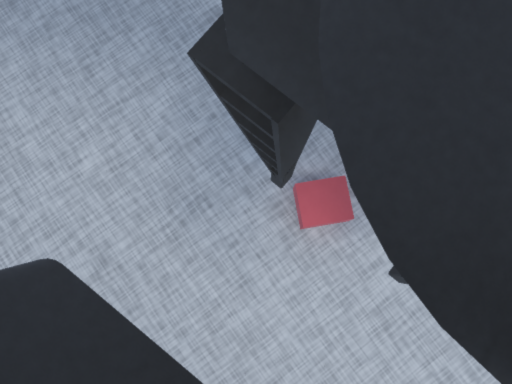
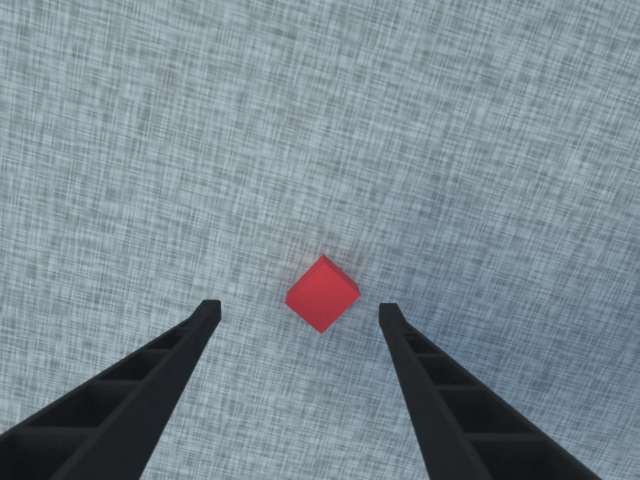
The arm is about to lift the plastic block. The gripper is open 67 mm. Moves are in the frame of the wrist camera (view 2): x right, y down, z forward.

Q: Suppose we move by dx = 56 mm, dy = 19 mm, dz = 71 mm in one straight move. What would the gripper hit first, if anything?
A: The plastic block

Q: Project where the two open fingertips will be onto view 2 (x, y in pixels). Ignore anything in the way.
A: [343, 317] and [450, 319]

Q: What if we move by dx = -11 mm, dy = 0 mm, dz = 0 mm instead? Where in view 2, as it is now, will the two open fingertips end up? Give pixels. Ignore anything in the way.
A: [196, 309] and [353, 312]

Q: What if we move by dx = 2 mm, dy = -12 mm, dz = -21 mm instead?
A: [212, 289] and [393, 292]
